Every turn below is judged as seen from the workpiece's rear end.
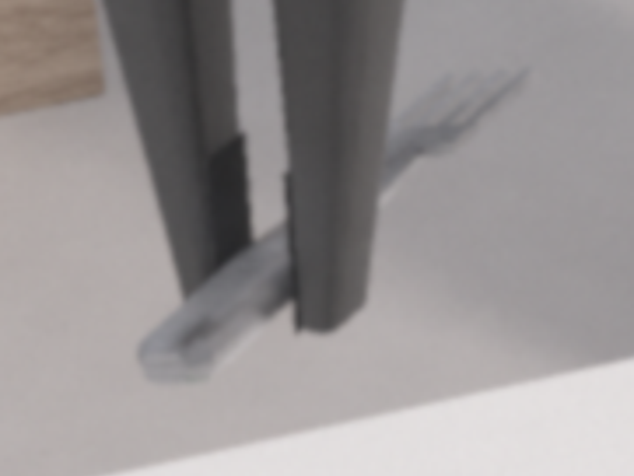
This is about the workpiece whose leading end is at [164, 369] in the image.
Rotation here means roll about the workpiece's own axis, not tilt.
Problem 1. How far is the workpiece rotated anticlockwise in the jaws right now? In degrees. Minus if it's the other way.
-11
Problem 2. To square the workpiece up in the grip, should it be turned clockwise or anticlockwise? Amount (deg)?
11° anticlockwise
